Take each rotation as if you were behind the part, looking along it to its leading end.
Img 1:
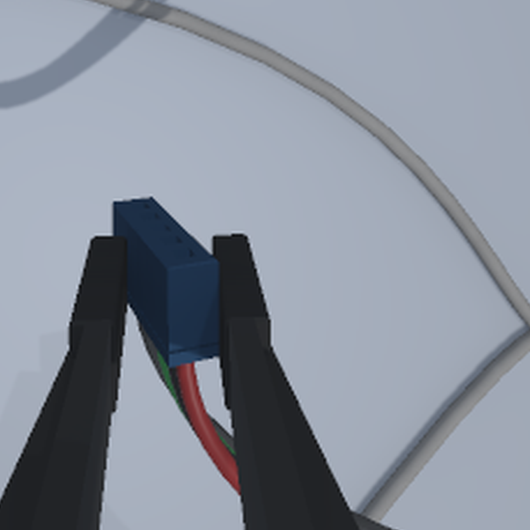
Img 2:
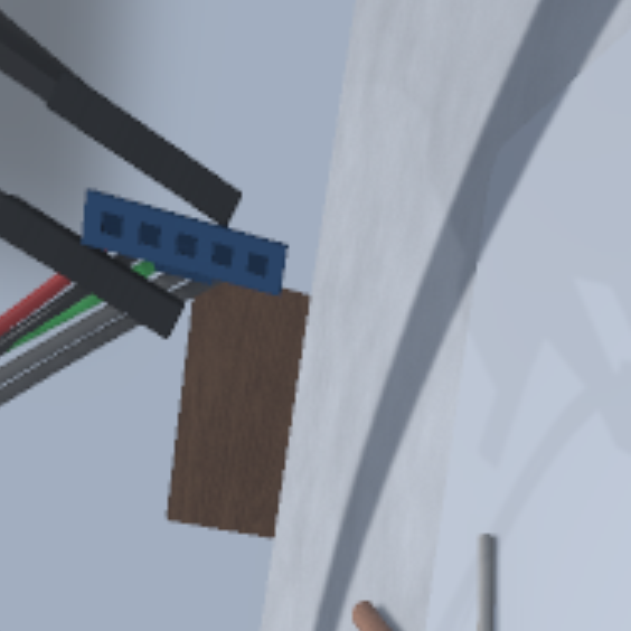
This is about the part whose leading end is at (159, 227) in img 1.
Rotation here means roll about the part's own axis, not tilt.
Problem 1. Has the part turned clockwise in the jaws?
Yes

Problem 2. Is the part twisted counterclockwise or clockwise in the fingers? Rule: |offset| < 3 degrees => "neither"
Clockwise
